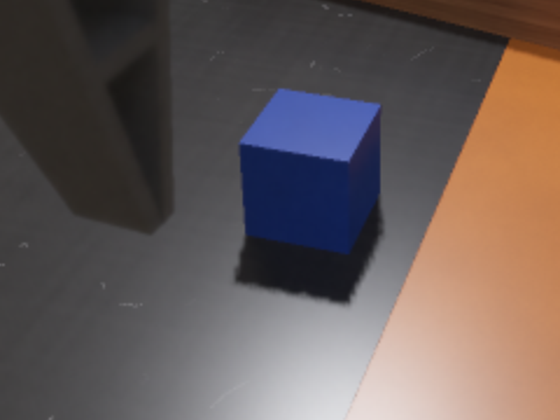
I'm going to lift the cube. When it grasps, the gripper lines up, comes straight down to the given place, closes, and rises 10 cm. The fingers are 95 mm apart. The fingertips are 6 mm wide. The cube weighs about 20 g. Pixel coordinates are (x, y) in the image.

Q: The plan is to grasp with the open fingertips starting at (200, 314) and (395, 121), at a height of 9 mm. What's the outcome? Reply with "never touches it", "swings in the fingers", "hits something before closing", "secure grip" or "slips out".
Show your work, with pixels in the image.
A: Way in: clear.
The fingers overlap it by 20 mm from their tips.
Width at the pads: 28 mm
Once gripped, the pads press on it head-on.
Weight: about 20 g
Center of mass: (313, 169), 4 mm horizontally from the middle of where it's gripped
The pads can hold that.
Answer: secure grip
